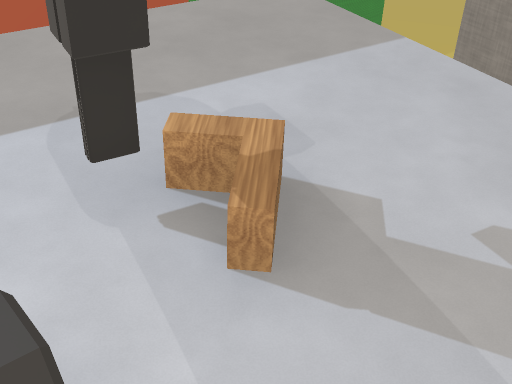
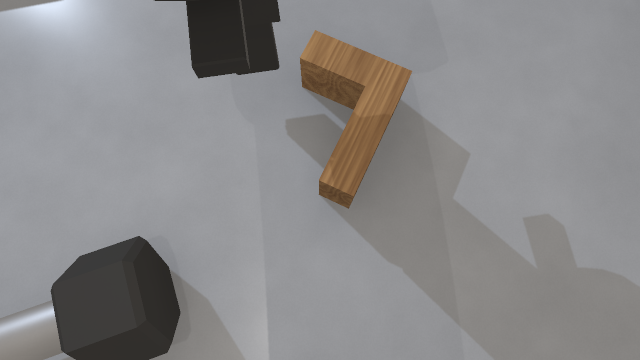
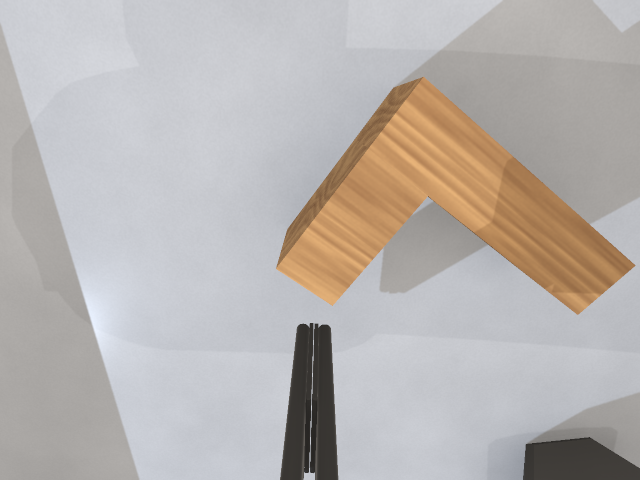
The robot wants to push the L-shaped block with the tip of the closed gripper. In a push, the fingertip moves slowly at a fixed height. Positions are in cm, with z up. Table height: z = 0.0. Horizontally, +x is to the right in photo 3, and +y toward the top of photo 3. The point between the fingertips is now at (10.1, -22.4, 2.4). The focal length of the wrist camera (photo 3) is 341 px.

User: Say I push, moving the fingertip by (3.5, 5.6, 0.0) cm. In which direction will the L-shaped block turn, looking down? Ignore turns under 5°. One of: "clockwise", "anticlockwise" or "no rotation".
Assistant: clockwise

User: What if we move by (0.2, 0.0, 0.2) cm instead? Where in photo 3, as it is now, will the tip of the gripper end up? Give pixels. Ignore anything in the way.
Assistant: (319, 358)

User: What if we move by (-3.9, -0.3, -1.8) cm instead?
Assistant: (206, 327)

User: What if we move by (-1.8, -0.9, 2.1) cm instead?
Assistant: (242, 436)
